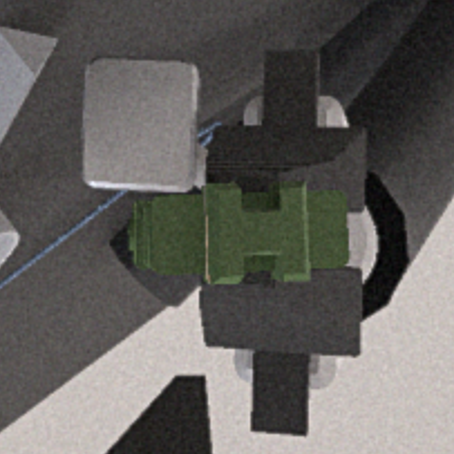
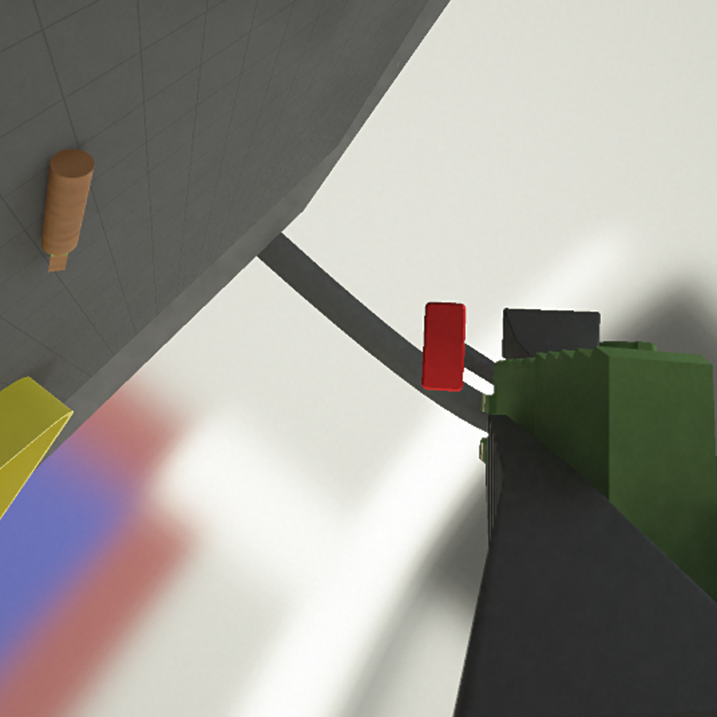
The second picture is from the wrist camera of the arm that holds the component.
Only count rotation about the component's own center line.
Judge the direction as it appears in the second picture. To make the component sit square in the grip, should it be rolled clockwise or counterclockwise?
counterclockwise
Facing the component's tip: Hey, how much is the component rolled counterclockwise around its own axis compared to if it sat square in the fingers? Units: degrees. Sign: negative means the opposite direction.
5
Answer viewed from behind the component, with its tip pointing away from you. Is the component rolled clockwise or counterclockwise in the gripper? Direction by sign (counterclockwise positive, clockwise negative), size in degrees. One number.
-5
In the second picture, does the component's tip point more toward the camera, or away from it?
away
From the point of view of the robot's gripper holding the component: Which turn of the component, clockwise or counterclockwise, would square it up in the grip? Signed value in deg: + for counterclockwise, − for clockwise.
5
